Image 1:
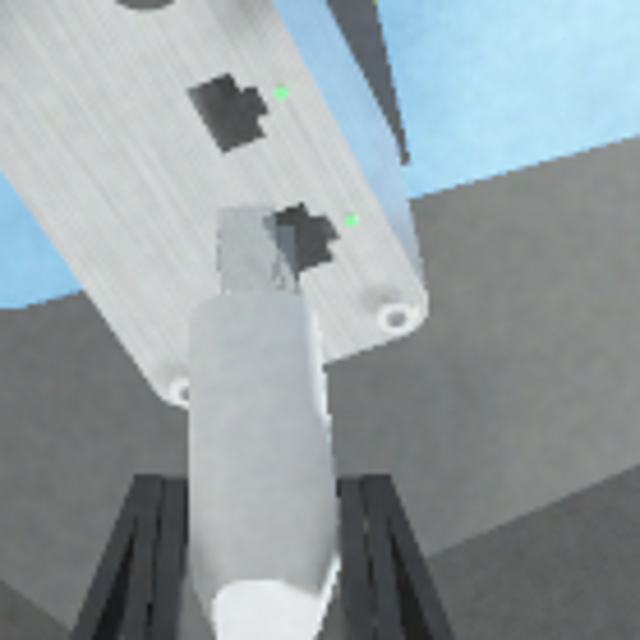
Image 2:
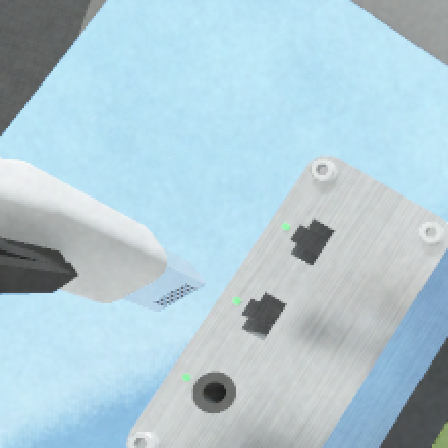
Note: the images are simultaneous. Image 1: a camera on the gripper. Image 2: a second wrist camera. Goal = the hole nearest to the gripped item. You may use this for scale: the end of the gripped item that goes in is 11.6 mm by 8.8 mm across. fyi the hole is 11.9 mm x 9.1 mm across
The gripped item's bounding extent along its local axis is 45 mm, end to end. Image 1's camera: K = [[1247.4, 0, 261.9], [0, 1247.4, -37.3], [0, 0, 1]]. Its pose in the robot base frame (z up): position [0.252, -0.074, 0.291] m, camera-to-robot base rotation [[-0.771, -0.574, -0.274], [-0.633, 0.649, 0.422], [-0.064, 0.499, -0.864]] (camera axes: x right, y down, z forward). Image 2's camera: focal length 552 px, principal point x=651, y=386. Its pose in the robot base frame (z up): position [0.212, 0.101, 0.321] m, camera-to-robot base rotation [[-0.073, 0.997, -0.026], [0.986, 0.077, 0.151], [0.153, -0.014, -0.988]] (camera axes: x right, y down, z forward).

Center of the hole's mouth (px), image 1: x=225, y=113
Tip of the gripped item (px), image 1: x=247, y=240
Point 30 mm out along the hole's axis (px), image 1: x=225, y=259
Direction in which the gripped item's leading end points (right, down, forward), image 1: [-0.05, -0.54, 0.84]
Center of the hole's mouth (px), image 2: x=264, y=316
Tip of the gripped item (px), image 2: x=175, y=286
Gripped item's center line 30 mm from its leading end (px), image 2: x=51, y=233
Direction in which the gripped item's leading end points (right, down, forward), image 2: [-0.12, 0.13, 0.98]
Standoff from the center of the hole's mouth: 28.2 mm
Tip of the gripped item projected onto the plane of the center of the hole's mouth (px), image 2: x=255, y=311
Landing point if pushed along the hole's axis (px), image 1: x=244, y=105
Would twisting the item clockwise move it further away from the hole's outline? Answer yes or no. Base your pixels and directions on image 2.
Yes
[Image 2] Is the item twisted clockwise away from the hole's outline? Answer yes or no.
Yes
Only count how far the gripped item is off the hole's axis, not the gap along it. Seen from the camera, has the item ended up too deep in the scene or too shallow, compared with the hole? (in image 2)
Too deep
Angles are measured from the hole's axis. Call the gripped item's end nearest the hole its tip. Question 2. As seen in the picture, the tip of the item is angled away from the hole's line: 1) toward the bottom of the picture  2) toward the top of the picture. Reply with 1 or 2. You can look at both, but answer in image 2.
1
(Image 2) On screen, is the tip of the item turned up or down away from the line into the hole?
down
